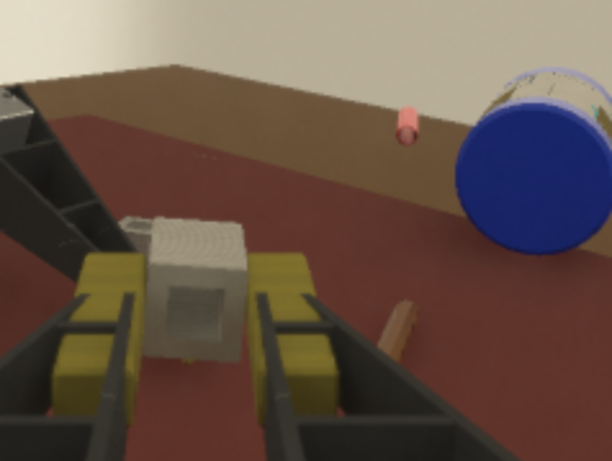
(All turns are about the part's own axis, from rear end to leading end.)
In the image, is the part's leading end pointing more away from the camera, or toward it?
away
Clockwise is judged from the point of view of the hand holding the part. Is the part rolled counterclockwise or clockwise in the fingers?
clockwise
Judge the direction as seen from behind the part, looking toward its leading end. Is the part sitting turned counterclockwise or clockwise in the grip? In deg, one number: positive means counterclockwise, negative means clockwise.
-4
